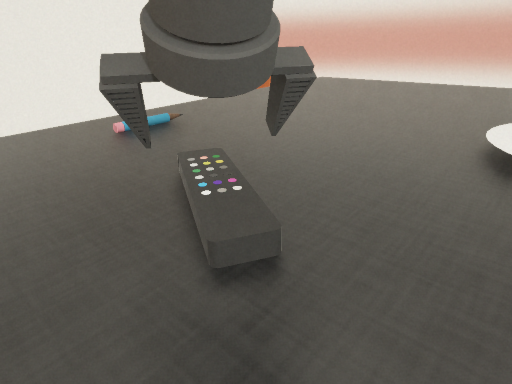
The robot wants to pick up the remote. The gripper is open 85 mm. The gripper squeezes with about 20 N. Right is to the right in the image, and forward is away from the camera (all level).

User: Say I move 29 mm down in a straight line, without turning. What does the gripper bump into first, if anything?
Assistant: Nothing
